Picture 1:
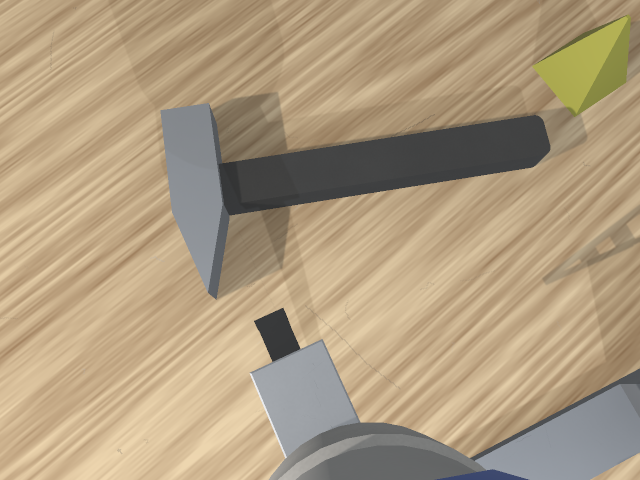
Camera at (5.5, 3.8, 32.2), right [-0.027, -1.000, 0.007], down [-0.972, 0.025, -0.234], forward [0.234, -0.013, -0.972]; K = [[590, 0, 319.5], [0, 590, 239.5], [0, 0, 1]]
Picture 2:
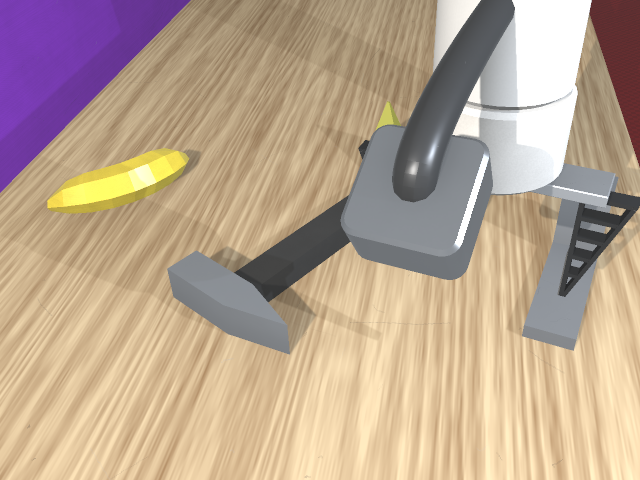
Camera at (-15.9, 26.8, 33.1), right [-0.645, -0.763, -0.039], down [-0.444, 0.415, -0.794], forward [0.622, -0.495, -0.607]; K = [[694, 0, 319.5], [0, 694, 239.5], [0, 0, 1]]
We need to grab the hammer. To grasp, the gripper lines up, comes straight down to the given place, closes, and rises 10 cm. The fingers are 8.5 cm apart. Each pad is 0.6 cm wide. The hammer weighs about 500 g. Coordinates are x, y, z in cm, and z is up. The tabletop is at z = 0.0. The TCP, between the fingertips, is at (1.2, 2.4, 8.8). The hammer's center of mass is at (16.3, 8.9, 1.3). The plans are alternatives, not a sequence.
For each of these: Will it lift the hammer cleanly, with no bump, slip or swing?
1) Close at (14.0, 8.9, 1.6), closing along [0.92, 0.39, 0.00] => No
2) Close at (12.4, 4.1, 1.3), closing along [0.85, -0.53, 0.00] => No
